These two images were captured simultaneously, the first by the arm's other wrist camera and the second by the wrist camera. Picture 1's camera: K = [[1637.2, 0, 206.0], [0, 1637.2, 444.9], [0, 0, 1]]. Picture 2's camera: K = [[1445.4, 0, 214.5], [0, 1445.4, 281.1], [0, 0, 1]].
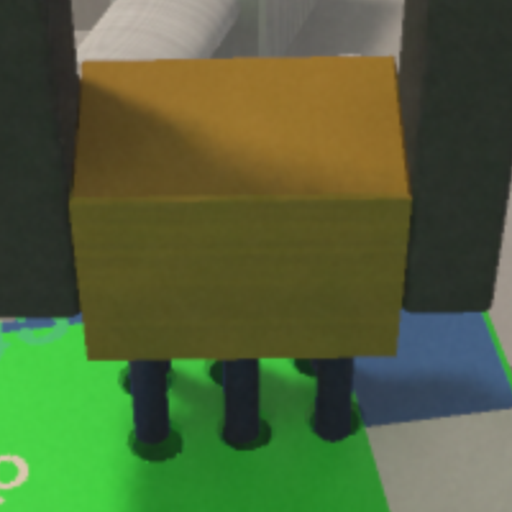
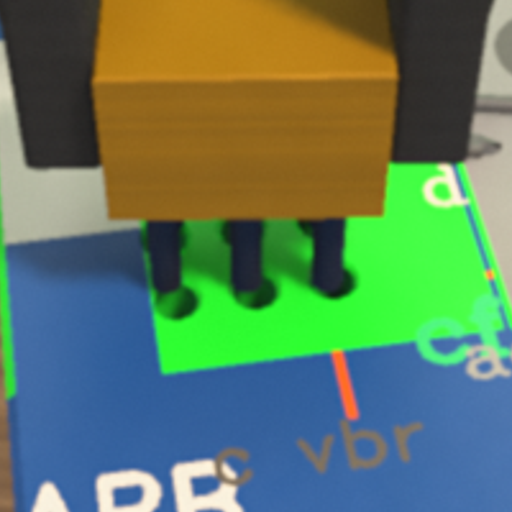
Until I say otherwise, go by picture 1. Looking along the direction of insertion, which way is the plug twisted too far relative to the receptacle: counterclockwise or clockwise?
clockwise
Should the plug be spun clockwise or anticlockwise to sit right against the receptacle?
anticlockwise
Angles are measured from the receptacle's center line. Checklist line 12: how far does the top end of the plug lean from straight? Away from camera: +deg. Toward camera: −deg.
-3.3°
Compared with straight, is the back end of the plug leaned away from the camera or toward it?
Toward the camera
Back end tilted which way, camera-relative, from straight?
Toward the camera.
